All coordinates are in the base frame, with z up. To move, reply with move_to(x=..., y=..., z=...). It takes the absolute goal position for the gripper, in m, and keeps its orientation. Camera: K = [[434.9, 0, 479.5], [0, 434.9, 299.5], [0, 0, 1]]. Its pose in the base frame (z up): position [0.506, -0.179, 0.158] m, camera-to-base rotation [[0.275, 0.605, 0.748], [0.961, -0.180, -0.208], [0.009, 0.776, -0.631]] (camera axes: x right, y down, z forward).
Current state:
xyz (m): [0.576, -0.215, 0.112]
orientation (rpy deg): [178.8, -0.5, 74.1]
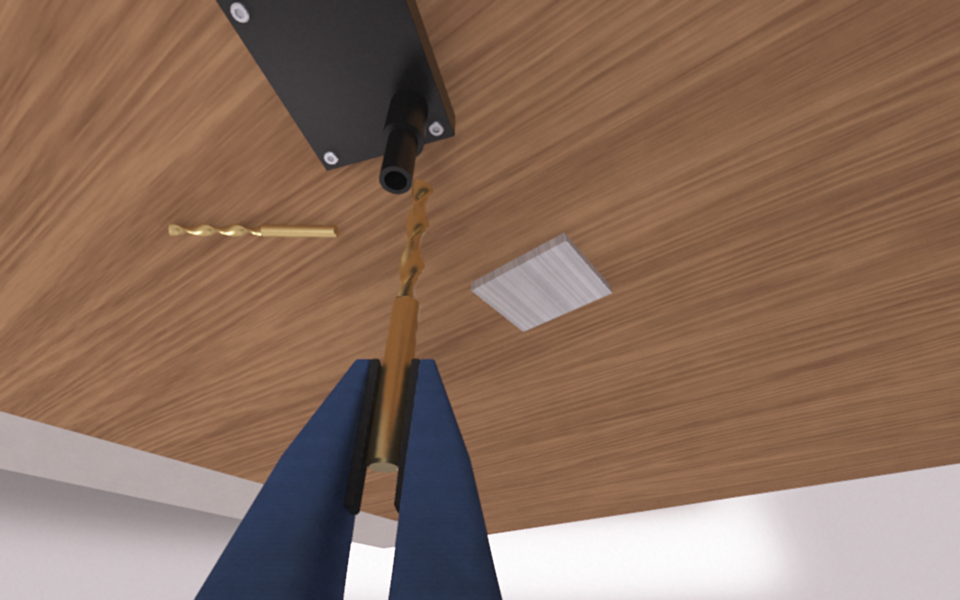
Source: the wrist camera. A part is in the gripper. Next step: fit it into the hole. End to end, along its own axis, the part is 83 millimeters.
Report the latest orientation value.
[178.8, -0.5, 74.1]
